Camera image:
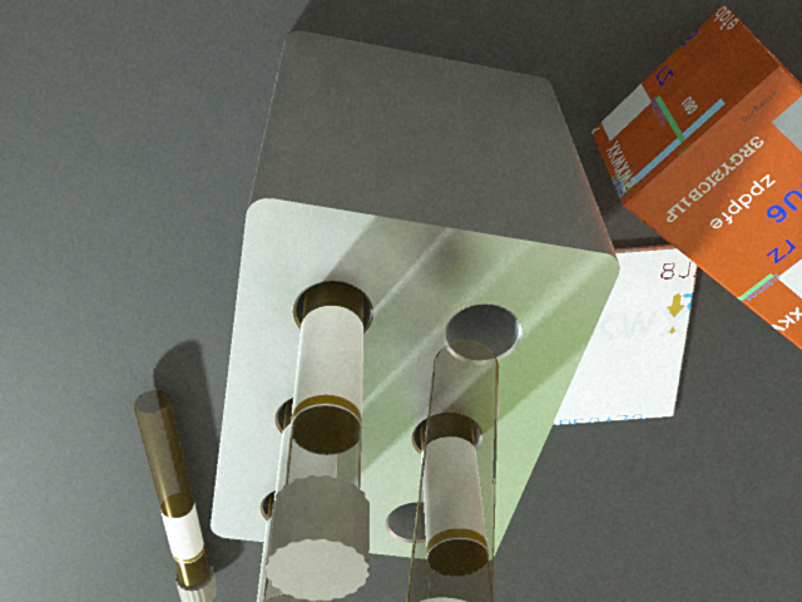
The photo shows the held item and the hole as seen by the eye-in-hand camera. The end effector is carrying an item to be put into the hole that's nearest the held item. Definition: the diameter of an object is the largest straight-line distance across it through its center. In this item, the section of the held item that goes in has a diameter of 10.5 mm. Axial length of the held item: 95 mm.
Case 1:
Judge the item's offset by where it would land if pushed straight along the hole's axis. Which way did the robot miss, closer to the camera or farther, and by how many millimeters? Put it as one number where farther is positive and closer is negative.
-7 mm
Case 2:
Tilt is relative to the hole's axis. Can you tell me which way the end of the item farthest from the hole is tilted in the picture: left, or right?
Left
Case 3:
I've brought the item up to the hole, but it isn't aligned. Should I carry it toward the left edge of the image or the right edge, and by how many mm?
The right edge, 3 mm
